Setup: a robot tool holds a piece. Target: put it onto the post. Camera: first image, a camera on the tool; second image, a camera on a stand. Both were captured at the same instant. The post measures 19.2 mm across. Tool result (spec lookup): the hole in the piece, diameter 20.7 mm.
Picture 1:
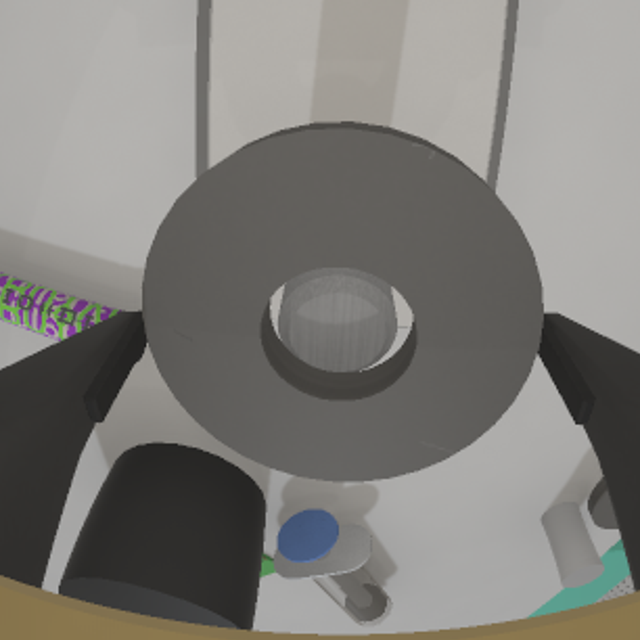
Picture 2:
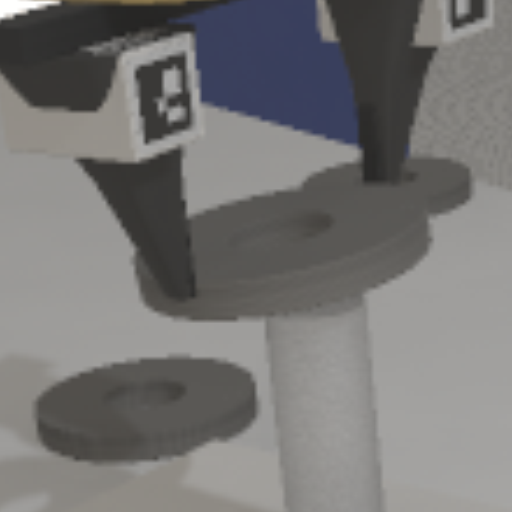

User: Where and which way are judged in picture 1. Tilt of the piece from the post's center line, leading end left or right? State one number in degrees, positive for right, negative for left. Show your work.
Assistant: Leading end at [341, 313]
10 mm back along its center line: [336, 350]
If it were straight, that would be at [341, 355]
The difference has a component of 4.9 px left
At about 7.93 px/mm, that's 4.9 / 7.93 = 0.6 mm
Its rear end leans asin(0.6 / 10) = 3° that way, so its leading end points right
Answer: +3
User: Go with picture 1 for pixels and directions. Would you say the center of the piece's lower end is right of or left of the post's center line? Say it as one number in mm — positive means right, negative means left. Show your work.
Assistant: Leading end at [341, 313], post at [337, 334]
Gap along the axis ≈ 3.8 mm
Pushed straight on, it lands at [341, 300]
Its miss has a component of 3.7 px right
Scale that way ≈ 6.54 px/mm
Offset = 3.7 / 6.54 = 0.6 mm
Answer: +0.6
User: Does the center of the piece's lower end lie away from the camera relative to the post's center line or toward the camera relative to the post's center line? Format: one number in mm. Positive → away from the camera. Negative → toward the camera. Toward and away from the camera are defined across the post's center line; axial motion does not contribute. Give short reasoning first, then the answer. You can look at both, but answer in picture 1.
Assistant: Picture 1: leading end at [341, 313], post at [337, 334]
Picture 2: leading end at [286, 267], post at [313, 292]
Let g be the gap along the axis, d the offset away from picture 1's camera, and s the offset to the right in picture 1
s ≈ 0.6 mm
In picture 1 it looks -3.1 mm out along the axis: 0.56 g + 0.83 d - 0.01 s = -3.1
In picture 2 it looks 5.0 mm out along the axis: 0.96 g - 0.19 d + 0.23 s = 5.0
Solving: g = 3.8 mm, d = -6.3 mm
Answer: -6.3
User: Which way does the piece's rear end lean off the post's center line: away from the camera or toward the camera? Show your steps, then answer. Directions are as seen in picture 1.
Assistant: If it were straight, the piece would be seen about 32° from end-on
It's seen about 28° from end-on
Its rear end leans 32 - 28 = 4° toward the camera, so its leading end points away from the camera
Answer: toward
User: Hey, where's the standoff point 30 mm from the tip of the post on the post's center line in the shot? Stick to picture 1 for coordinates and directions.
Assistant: [335, 485]
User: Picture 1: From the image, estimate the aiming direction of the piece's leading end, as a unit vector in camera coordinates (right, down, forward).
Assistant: [0.07, -0.26, 0.96]
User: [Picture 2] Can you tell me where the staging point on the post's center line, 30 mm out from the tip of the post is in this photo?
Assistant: [296, 128]
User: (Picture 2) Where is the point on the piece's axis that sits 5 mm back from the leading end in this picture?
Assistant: [281, 241]
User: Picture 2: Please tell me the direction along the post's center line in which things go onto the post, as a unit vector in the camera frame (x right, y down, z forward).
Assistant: [0.09, 0.88, 0.47]
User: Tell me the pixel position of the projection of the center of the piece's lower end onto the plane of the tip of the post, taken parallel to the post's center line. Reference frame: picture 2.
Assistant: [288, 287]
